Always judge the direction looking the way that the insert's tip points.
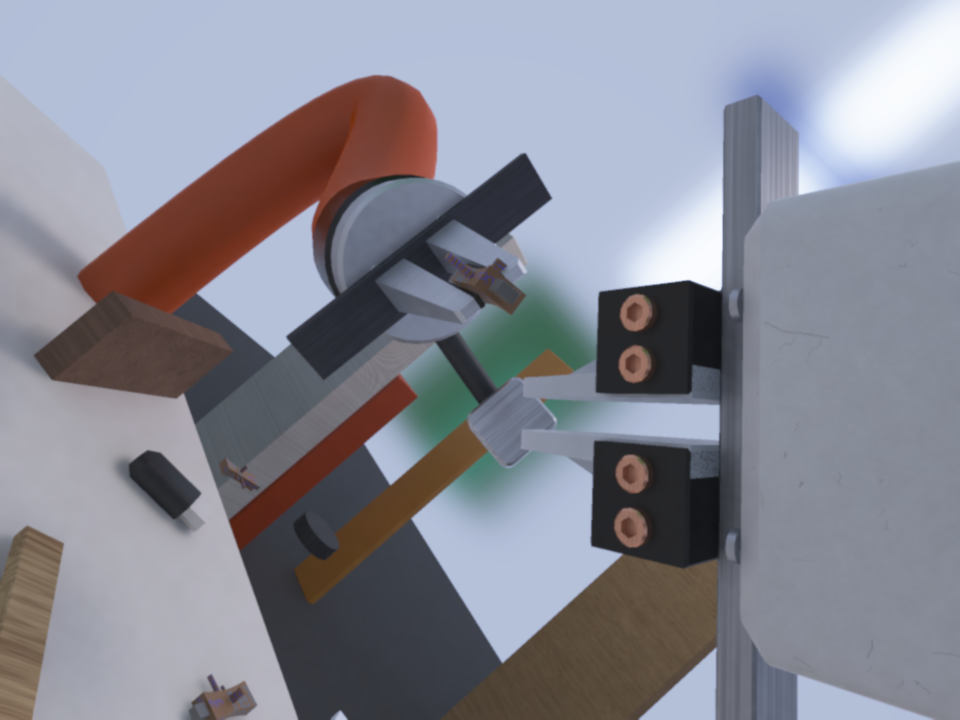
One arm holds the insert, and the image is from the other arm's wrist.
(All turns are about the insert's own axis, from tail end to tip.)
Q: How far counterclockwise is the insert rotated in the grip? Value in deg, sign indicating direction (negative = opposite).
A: -14.8
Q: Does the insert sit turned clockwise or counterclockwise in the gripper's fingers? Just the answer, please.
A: Clockwise
